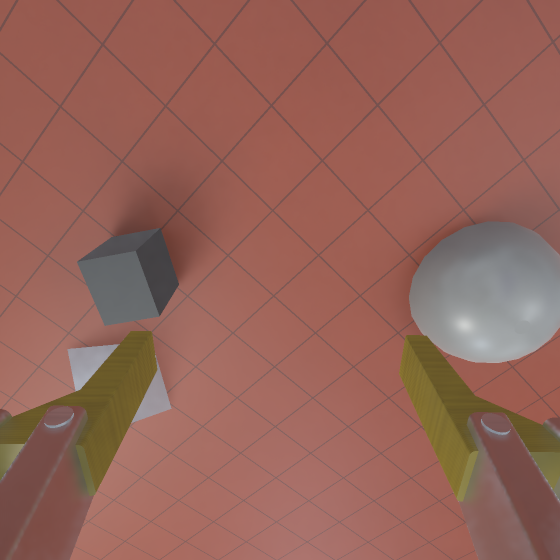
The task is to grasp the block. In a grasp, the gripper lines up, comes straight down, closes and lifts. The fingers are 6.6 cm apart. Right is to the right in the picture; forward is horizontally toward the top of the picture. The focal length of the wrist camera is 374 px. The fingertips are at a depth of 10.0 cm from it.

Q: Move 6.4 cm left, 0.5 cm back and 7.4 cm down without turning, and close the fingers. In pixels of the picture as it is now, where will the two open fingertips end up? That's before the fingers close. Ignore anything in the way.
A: (65, 266) and (211, 268)

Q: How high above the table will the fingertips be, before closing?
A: 1.1 cm

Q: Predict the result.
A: It's held firmly, and lifts cleanly.
